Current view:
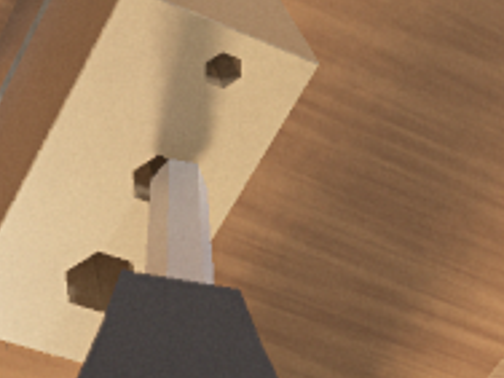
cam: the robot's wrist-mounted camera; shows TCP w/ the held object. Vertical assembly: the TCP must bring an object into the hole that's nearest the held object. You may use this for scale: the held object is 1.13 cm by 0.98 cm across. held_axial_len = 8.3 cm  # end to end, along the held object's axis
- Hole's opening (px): (159, 180)
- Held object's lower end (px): (179, 183)
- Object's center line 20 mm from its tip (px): (179, 223)
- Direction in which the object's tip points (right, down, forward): [0.02, -0.25, 0.97]
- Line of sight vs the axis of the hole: 34.5°
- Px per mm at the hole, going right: 5.0
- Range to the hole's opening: 23.3 cm
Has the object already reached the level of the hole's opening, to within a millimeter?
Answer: No
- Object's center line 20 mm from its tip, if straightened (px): (198, 244)
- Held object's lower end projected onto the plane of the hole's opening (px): (174, 170)
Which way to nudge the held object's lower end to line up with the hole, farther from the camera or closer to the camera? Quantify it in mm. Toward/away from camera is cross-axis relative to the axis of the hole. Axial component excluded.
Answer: 1 mm farther
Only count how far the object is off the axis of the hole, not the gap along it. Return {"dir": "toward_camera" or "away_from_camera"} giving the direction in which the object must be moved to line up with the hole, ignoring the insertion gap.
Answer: {"dir": "away_from_camera"}
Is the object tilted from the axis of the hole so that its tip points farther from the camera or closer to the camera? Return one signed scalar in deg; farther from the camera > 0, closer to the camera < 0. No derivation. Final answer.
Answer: 14.9
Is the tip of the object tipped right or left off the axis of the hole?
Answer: Right
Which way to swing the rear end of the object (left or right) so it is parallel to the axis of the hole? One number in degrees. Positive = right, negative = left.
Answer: 6.4
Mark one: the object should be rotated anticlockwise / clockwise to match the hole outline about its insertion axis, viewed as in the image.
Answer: clockwise
